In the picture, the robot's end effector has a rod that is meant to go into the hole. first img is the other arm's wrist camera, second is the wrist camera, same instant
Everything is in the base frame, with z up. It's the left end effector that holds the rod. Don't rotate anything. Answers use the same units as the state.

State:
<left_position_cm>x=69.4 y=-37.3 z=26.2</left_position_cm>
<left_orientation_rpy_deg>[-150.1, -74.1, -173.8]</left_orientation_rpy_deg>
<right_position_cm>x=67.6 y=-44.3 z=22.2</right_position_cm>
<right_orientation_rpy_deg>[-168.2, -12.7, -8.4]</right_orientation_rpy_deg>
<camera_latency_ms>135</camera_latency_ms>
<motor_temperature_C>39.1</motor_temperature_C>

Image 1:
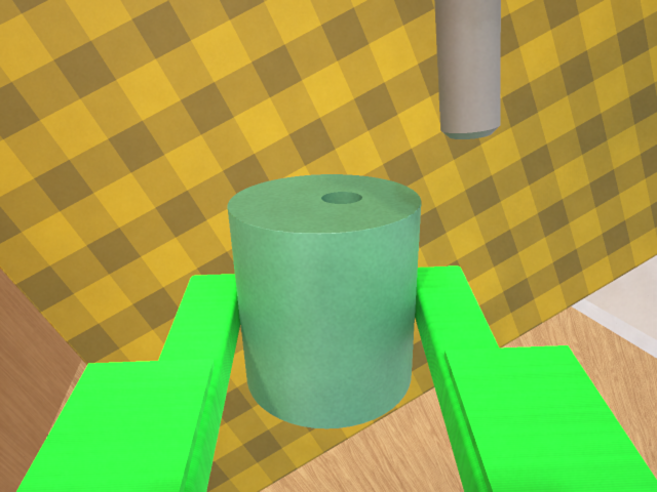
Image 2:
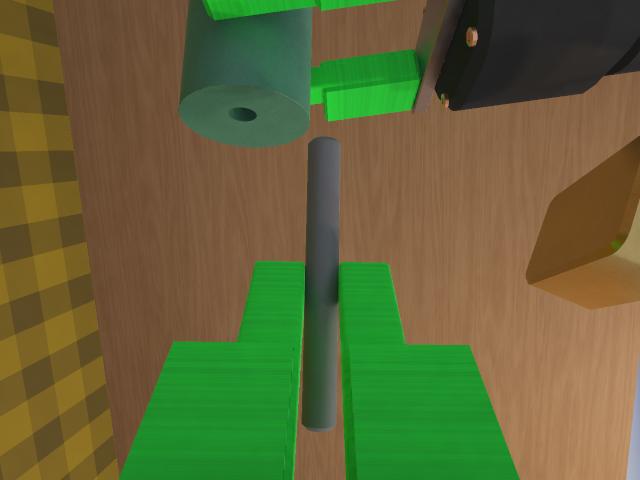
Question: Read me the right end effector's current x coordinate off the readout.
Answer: 67.6
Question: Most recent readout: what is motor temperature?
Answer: 39.1 C
